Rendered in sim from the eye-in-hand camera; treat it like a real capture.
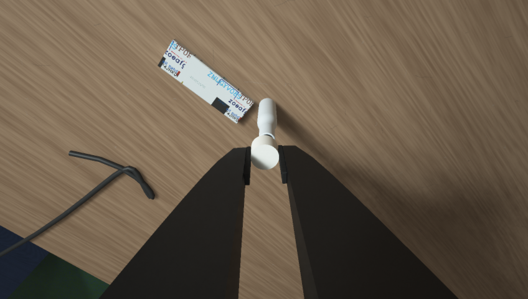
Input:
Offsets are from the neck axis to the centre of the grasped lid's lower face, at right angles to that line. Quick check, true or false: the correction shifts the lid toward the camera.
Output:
False
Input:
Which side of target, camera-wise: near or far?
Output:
Near.
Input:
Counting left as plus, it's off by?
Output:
1.4 mm
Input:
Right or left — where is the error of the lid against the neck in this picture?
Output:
Left
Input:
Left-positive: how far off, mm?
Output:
1.4 mm
